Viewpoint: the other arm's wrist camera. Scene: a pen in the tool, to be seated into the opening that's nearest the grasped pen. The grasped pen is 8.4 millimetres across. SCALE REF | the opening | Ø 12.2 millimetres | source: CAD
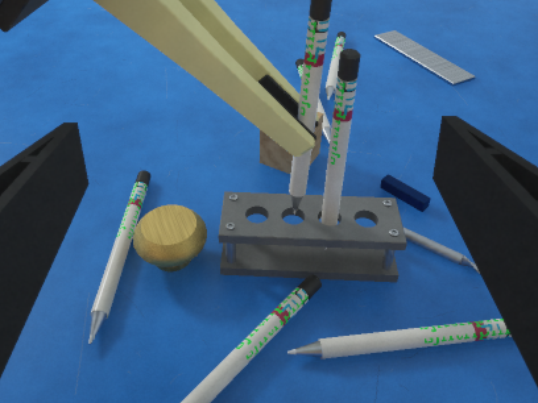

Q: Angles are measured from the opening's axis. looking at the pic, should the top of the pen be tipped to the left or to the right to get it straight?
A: left
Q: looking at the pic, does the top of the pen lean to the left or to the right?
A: right
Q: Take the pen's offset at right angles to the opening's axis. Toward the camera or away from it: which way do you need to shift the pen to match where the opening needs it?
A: Toward
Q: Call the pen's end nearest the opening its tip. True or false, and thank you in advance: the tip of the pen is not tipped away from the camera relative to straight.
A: True
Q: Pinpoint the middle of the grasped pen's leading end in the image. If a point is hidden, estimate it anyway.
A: [294, 213]
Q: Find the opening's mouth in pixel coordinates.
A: [293, 215]
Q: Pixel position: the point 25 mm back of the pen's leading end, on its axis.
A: [299, 175]
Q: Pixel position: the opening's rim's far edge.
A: [293, 207]
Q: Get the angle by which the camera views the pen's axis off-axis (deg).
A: 47.4
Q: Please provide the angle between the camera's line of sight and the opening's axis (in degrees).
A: 45.2
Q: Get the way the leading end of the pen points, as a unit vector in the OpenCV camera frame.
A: [-0.05, 0.83, 0.56]
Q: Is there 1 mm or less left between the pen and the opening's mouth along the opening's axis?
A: Yes
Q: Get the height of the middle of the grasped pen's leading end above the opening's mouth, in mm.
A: 0.2
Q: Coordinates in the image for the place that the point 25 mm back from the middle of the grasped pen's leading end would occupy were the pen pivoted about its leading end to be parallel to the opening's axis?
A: [297, 176]
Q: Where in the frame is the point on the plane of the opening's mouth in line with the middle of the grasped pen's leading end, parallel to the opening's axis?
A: [294, 213]
